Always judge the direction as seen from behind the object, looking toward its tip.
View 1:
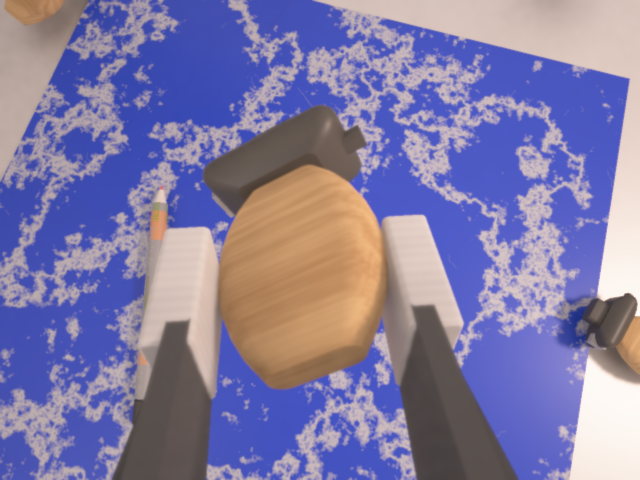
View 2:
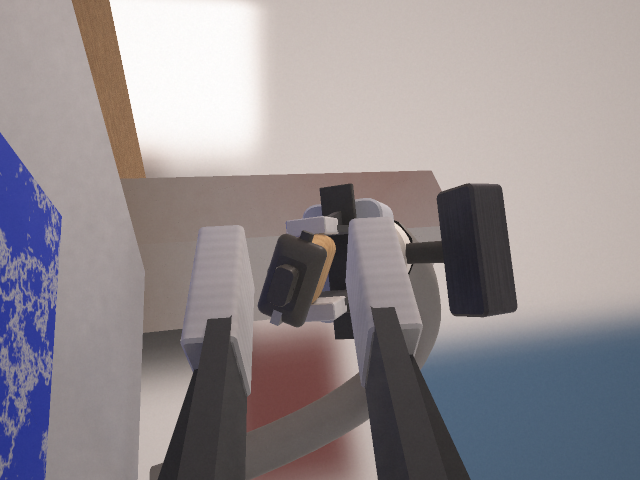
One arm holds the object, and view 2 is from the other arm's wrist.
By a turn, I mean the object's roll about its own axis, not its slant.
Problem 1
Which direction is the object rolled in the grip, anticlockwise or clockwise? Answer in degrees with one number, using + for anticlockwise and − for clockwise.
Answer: 26
